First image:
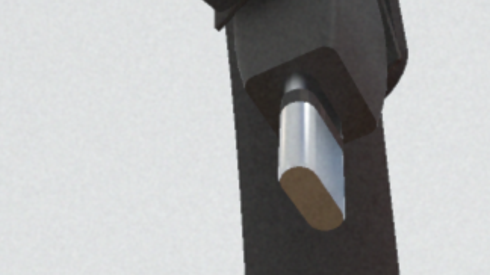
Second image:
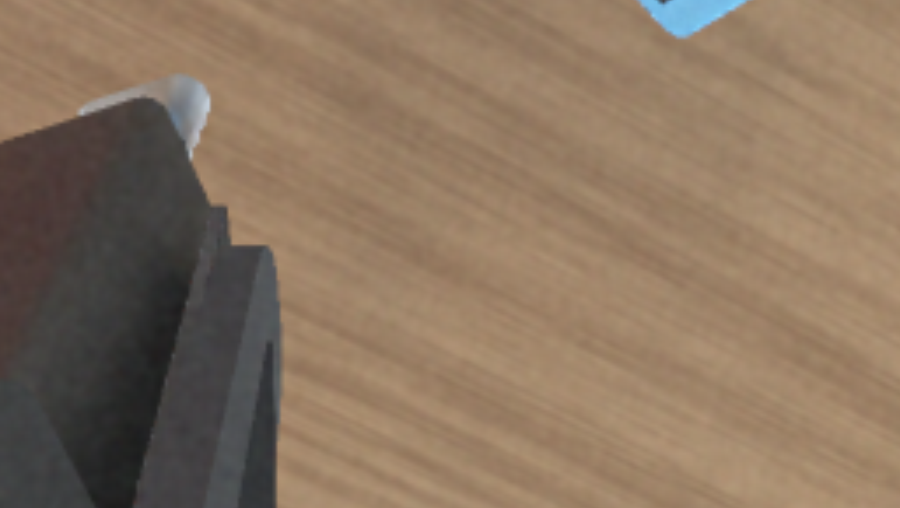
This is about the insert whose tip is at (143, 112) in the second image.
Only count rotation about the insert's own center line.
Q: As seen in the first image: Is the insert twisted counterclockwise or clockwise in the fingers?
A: Clockwise
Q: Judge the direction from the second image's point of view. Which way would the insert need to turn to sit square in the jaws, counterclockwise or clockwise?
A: Clockwise
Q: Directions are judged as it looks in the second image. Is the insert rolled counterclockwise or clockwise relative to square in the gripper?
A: Counterclockwise
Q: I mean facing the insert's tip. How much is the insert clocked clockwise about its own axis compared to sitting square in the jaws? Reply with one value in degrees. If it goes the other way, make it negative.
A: 19
